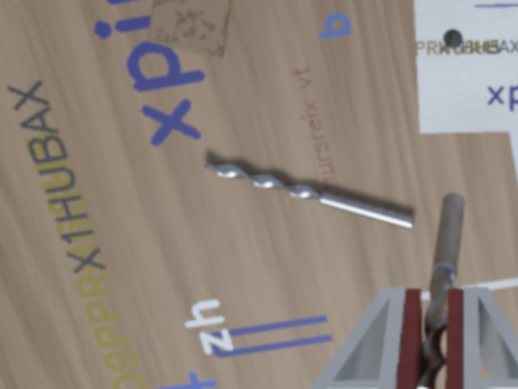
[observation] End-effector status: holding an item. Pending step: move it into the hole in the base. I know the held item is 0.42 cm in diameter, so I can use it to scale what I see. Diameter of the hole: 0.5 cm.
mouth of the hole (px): (452,38)
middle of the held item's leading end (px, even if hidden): (453,201)
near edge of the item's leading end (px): (454,193)
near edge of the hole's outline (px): (453,29)
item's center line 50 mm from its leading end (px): (433,351)
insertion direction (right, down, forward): [0.01, -0.41, 0.91]
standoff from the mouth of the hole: 83 mm
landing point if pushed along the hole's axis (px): (460,68)

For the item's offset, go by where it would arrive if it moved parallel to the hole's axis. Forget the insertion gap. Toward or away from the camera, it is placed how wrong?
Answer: Too far away from the camera

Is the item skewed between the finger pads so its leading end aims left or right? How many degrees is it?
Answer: right, 3°

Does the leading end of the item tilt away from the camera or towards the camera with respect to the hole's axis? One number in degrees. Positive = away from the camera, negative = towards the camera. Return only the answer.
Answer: -2

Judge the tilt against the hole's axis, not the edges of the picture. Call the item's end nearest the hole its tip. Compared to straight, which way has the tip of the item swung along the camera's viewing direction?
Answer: Toward the camera

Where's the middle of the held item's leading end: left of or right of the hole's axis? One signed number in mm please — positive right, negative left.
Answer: 2

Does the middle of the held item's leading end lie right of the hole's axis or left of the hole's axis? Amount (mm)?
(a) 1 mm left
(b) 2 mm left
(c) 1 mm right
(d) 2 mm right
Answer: d
